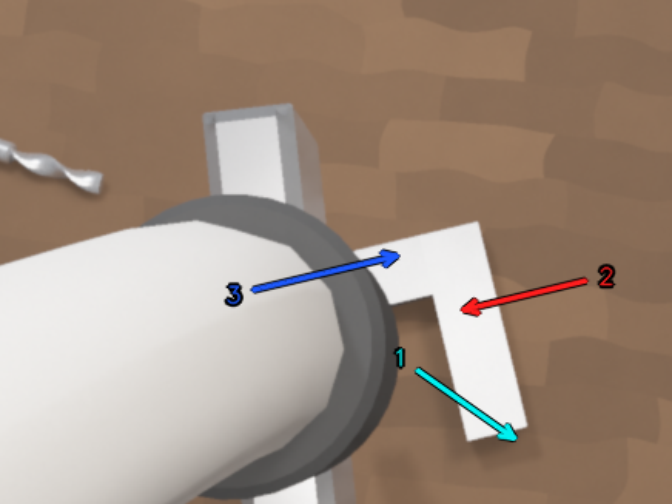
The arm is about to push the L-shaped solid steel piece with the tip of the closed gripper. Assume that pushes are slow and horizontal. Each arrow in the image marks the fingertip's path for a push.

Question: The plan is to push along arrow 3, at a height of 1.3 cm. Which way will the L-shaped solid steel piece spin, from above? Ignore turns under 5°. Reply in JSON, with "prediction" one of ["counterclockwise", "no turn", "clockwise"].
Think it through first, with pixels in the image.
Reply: The push goes from (254, 289) to (395, 256).
In the image, it goes mostly right.
The center of mass is at (450, 316).
The push's line passes above the center of mass.
Pushing right, above the center of mass, turns it clockwise.
Answer: {"prediction": "clockwise"}
